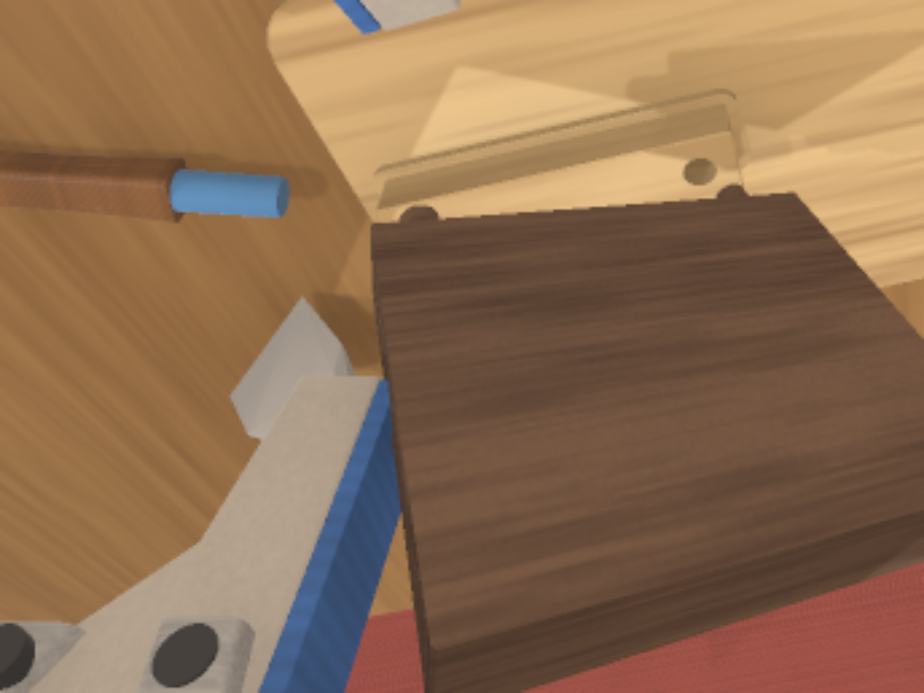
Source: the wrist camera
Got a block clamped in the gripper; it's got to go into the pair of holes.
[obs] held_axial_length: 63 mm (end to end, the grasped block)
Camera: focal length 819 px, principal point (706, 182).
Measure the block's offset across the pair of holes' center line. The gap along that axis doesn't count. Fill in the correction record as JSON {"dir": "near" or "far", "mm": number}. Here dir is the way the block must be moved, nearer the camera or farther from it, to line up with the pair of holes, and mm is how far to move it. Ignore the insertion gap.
{"dir": "far", "mm": 11}
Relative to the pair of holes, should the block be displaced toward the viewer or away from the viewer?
Away from the viewer
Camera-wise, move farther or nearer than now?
Farther
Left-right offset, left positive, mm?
-4 mm
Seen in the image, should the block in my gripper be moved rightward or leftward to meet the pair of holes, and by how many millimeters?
Leftward, 4 mm
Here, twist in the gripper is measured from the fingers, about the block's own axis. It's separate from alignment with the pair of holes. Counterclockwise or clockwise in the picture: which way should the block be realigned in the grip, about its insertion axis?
counterclockwise
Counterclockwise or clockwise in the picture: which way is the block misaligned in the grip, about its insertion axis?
clockwise
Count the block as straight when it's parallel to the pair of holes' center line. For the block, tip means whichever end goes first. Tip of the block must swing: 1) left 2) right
2
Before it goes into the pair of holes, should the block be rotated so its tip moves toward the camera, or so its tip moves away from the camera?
It should be rotated so its tip moves toward the camera.
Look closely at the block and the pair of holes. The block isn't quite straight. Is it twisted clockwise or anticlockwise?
clockwise
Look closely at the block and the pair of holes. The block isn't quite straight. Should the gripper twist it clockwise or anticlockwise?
anticlockwise
